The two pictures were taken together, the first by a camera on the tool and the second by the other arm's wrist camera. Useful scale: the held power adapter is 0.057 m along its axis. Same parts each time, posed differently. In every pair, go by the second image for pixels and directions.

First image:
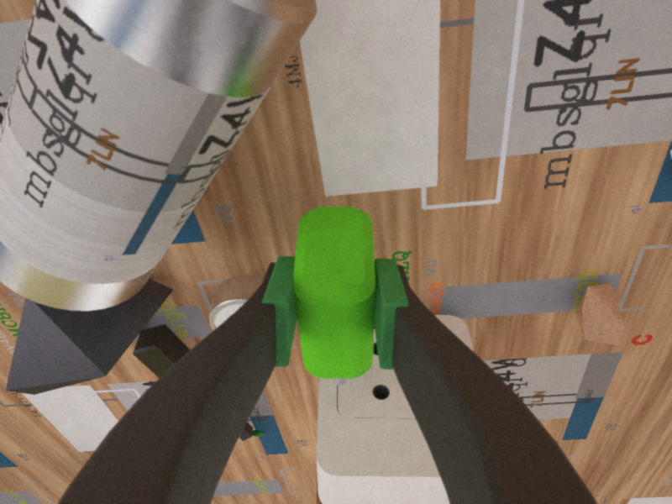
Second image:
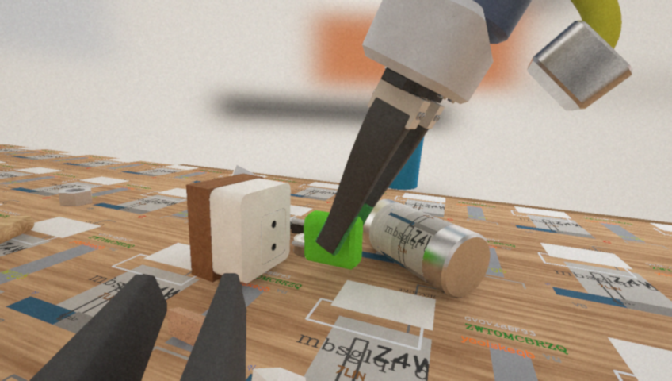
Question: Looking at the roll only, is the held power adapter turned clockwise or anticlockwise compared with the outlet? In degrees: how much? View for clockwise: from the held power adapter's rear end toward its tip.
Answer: Clockwise, 1°

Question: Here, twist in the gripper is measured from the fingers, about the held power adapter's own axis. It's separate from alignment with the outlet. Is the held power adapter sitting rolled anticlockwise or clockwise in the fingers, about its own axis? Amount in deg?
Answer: 0°

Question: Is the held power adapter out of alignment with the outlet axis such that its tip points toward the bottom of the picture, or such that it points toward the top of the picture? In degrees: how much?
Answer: Down, 3°
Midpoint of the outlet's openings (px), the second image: (273, 235)
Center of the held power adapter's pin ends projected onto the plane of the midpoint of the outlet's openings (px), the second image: (284, 229)
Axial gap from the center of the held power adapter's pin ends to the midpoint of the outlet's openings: 8.0 mm

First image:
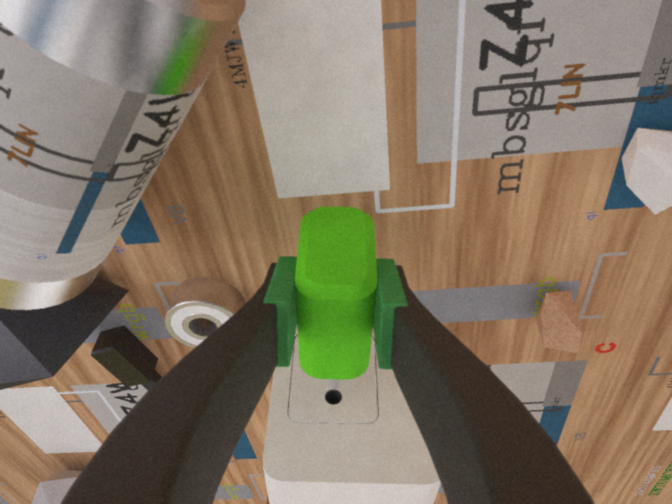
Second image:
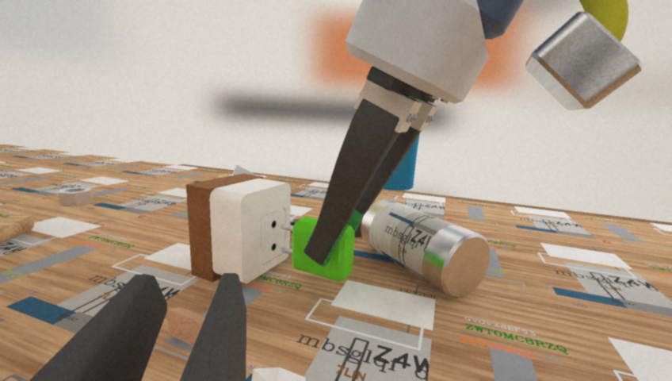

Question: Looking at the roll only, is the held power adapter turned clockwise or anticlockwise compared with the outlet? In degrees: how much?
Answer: 0°

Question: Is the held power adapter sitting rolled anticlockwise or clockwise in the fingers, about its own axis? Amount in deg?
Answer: 0°

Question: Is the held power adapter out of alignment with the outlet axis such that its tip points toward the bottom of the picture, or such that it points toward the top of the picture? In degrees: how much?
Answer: 0°
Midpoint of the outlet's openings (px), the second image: (273, 235)
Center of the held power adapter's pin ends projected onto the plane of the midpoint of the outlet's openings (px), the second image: (273, 235)
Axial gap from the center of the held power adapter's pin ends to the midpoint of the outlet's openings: 7.8 mm
